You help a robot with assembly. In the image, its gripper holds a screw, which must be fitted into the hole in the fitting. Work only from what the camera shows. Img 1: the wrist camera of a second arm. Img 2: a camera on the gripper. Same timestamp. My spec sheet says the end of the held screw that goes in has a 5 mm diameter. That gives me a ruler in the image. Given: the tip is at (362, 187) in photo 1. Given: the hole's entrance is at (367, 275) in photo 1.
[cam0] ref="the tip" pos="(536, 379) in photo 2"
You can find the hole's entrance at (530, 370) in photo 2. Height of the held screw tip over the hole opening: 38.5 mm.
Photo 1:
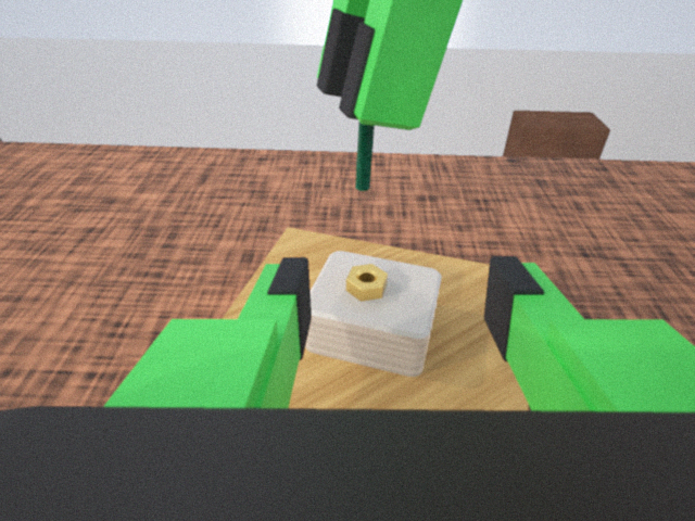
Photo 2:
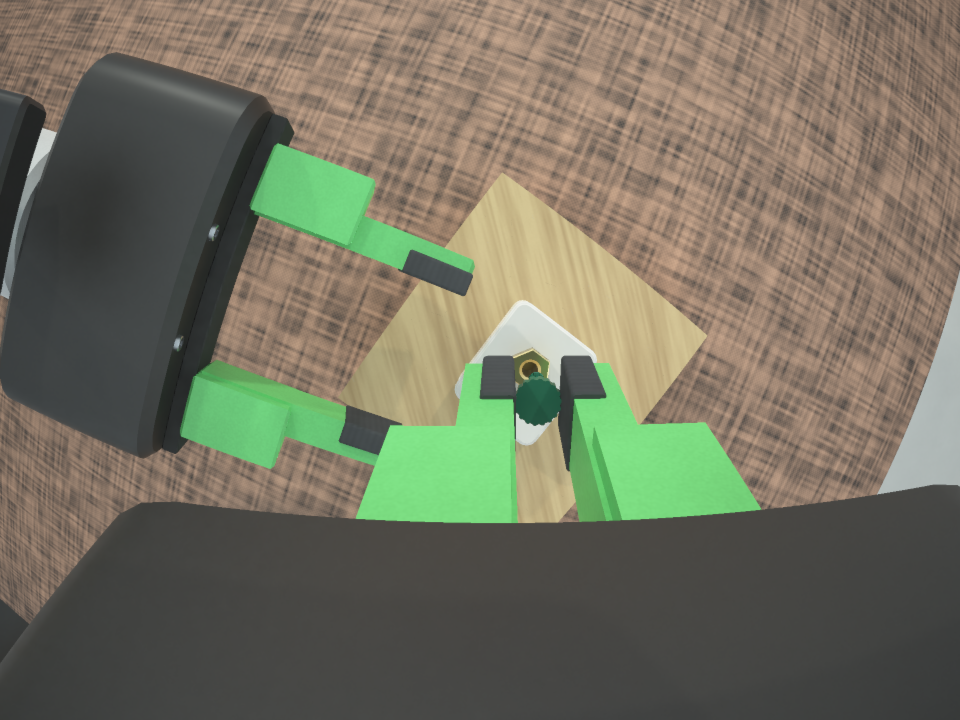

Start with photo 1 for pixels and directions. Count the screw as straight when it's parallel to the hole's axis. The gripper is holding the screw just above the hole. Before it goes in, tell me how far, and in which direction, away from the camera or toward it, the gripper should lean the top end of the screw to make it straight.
2.8 degrees, away from the camera
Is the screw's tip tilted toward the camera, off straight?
No.
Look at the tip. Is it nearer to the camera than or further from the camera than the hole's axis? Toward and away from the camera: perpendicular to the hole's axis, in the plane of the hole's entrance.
nearer
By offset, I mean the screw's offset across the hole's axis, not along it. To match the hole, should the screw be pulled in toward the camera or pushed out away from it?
Pushed out
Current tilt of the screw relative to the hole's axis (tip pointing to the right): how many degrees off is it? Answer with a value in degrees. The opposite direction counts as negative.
-1.3
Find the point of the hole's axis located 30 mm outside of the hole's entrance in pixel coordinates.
(370, 208)
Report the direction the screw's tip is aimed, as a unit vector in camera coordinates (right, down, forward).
[-0.03, 0.75, 0.66]
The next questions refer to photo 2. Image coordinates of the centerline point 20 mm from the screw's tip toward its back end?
(537, 392)
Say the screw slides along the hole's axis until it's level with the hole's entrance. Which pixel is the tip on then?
(529, 361)
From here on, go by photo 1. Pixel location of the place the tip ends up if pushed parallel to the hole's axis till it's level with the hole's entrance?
(359, 277)
